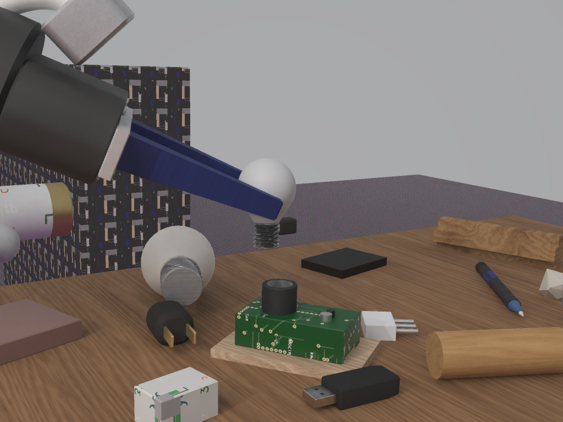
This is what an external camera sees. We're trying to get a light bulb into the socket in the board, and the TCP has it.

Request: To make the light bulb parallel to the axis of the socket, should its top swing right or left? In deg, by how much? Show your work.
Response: Leading end at [266, 247]
30 mm back along its center line: [266, 191]
If it were straight, that would be at [267, 191]
The difference has a component of 0.9 px left
At about 1.9 px/mm, that's 0.9 / 1.9 = 0.5 mm
Its top leans asin(0.5 / 30) = 1° that way, so its leading end points right
=> right, 1°
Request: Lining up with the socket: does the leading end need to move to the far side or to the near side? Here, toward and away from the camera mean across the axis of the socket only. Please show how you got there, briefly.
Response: Leading end at [266, 247], socket at [279, 283]
Gap along the axis ≈ 22.5 mm
Pushed straight in, it lands at [265, 287]
Its miss has a component of 4.2 px to the near side
Scale that way ≈ 0.56 px/mm
Offset = 4.2 / 0.56 = 7.5 mm
=> far side
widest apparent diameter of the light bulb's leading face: 25 px
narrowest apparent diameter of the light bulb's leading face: 5 px
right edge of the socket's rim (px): [292, 284]
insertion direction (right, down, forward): [-0.03, 0.98, 0.20]
